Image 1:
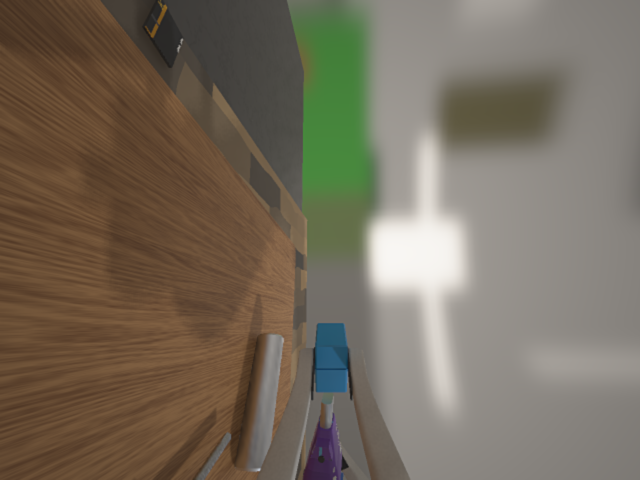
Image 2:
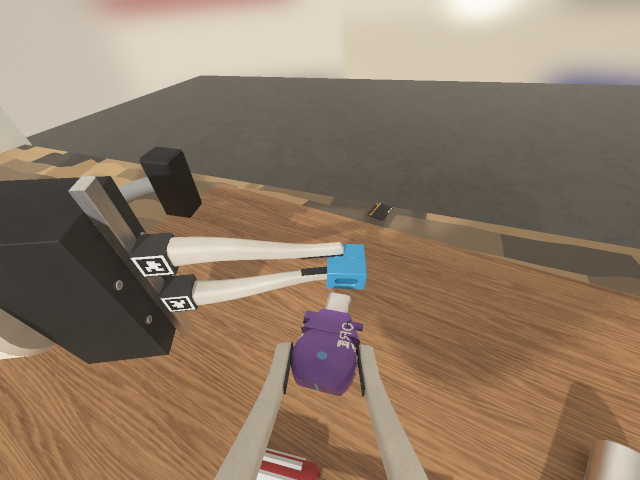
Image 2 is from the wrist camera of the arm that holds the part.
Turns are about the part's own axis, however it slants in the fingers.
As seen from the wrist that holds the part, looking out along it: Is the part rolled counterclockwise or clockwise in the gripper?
counterclockwise

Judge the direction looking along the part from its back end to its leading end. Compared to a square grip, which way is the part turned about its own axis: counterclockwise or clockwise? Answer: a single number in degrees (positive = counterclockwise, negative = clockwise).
6.7

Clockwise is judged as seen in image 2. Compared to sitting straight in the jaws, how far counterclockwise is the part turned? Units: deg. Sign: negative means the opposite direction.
6.7
